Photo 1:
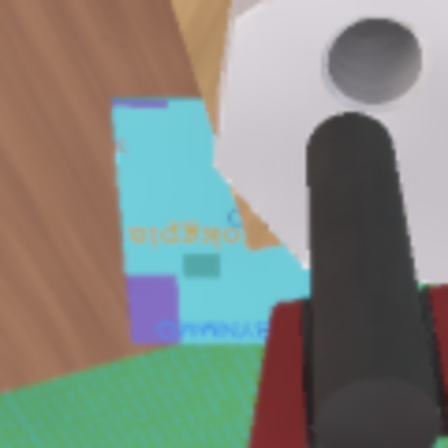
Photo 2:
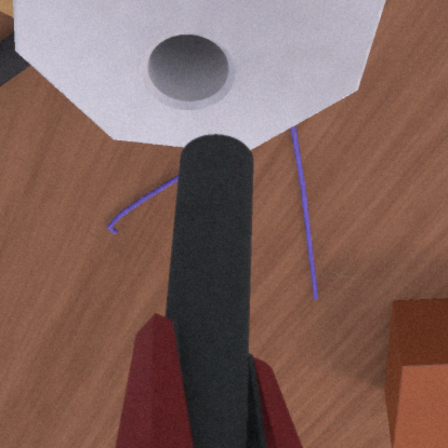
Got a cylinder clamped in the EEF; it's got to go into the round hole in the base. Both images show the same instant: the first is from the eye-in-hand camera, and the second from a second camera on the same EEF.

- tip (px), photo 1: x=350, y=152
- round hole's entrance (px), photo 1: x=375, y=65
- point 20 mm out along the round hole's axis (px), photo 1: x=386, y=128
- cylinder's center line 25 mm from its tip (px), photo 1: x=359, y=244
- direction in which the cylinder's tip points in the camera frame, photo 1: [-0.06, -0.52, 0.85]
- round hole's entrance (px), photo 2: x=188, y=72
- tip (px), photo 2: x=216, y=161
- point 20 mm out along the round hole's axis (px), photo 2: x=184, y=144
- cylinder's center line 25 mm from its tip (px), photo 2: x=209, y=276
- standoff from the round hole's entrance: 22 mm
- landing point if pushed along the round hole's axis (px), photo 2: x=218, y=80
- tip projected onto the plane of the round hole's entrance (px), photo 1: x=342, y=80

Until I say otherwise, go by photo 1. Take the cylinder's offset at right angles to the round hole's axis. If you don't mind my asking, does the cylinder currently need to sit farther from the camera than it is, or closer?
closer

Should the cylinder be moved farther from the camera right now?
No

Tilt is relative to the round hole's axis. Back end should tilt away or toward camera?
away

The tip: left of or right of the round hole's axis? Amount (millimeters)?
6 mm left

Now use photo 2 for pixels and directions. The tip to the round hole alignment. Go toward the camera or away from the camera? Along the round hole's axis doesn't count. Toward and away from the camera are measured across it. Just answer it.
toward

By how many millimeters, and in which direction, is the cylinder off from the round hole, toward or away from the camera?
2 mm away from the camera
